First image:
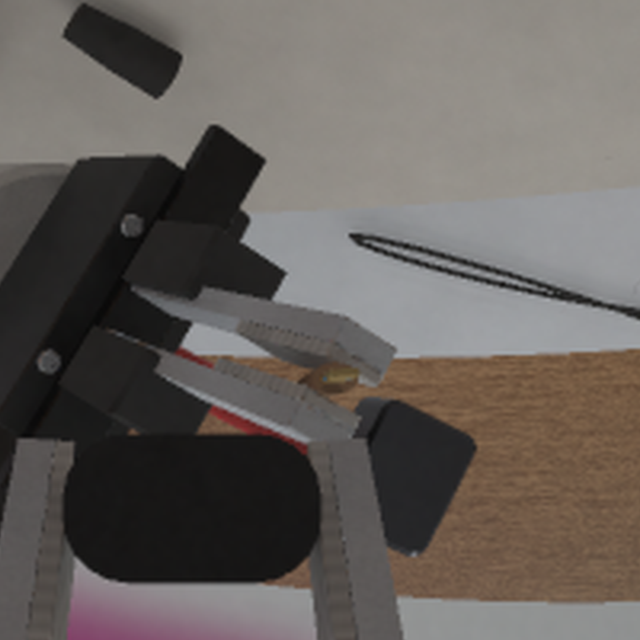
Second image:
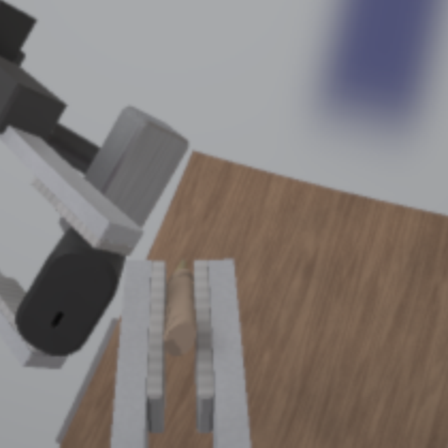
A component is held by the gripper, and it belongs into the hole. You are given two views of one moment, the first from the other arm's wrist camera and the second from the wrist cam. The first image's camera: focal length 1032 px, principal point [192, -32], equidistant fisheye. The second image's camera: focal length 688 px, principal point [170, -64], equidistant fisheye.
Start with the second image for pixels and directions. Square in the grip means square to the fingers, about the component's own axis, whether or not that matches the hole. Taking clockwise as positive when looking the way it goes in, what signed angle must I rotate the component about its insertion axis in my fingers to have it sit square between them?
-29°
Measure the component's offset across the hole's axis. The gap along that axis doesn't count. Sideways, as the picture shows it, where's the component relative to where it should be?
Too far right
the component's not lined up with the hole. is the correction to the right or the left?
to the left
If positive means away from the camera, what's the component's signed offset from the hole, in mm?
-19 mm
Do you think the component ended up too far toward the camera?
Yes
